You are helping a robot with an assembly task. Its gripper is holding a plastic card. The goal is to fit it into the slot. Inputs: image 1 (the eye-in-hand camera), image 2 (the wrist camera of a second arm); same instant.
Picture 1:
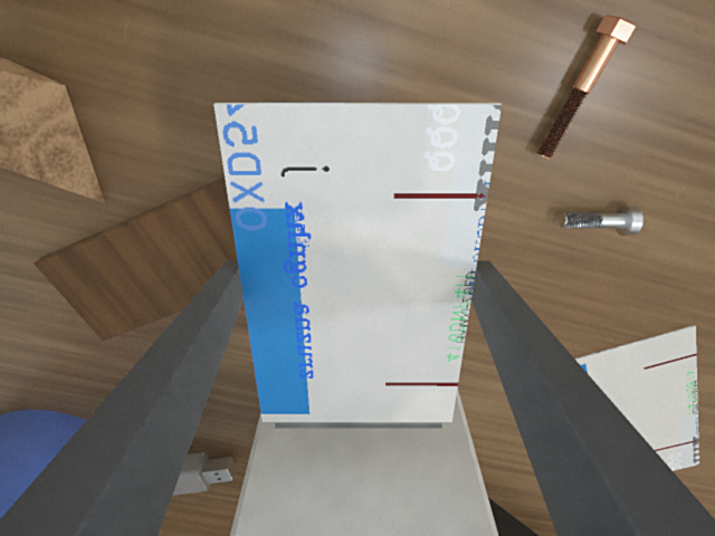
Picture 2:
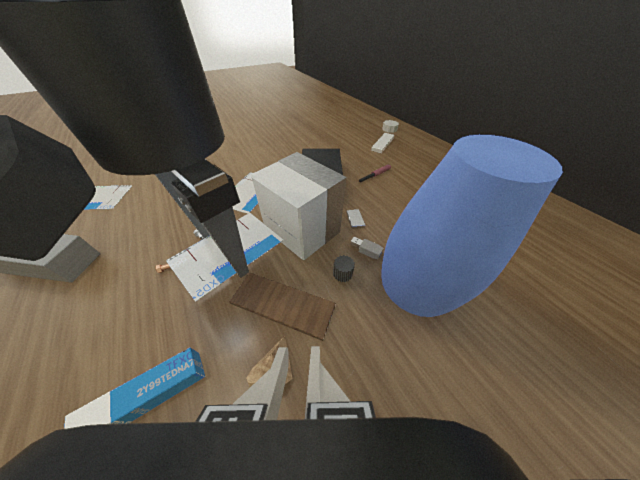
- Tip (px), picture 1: (357, 421)
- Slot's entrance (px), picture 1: (358, 425)
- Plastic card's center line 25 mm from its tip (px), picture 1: (357, 353)
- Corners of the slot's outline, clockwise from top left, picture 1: (275, 422), (440, 422), (441, 428), (274, 428)
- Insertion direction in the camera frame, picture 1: [0.00, 0.87, 0.49]
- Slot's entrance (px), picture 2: (280, 226)
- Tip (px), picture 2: (265, 225)
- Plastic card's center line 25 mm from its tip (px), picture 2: (244, 239)
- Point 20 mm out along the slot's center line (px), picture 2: (264, 236)
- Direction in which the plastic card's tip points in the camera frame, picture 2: [0.69, -0.55, 0.47]
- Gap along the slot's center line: 16 mm
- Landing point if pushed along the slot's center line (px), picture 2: (278, 217)
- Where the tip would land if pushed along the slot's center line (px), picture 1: (357, 458)
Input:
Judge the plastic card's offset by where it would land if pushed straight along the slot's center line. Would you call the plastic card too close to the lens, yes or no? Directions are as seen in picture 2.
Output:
Yes
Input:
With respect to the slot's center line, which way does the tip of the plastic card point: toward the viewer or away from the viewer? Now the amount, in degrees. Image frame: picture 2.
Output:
0.0°
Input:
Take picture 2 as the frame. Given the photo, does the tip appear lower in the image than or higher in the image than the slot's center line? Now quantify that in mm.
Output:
8 mm higher
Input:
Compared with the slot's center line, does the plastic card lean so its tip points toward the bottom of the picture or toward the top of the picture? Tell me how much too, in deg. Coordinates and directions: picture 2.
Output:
0.1° down
